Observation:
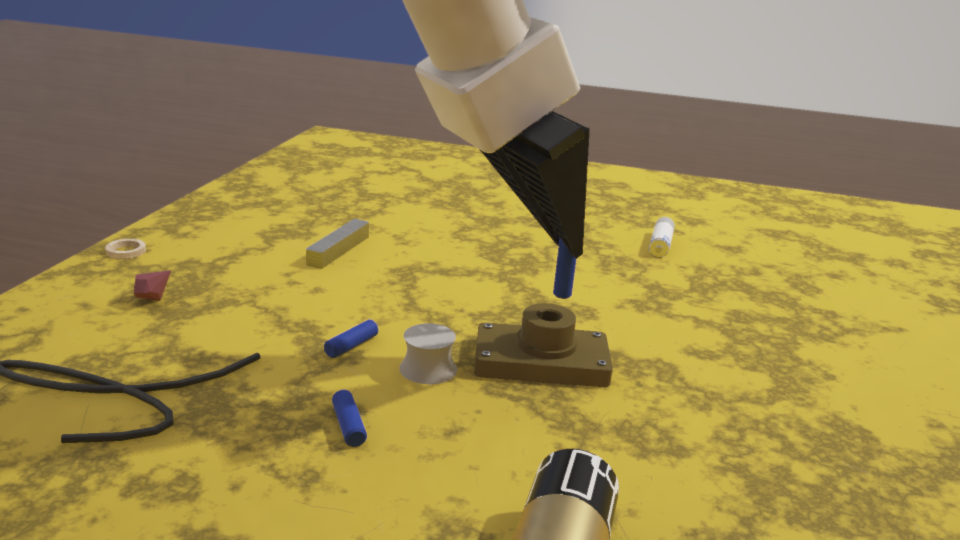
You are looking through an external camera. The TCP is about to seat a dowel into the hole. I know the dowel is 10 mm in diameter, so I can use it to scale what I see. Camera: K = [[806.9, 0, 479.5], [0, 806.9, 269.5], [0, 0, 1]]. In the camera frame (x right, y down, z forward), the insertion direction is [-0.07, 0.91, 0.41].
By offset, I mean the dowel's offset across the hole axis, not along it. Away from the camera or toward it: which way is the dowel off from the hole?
away
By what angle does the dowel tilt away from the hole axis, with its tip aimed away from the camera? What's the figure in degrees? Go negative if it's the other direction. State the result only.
-1.4
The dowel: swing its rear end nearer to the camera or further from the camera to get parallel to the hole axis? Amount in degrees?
1.4° nearer
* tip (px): (562, 295)
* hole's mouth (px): (549, 315)
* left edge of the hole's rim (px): (537, 313)
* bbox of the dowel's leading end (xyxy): [554, 292, 569, 298]
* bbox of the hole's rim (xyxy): [537, 309, 561, 320]
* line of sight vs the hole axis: 63.0°
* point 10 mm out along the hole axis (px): (551, 298)
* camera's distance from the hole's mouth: 42.7 cm
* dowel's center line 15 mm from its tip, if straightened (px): (565, 269)
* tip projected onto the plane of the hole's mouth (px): (560, 313)
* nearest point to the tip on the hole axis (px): (551, 297)
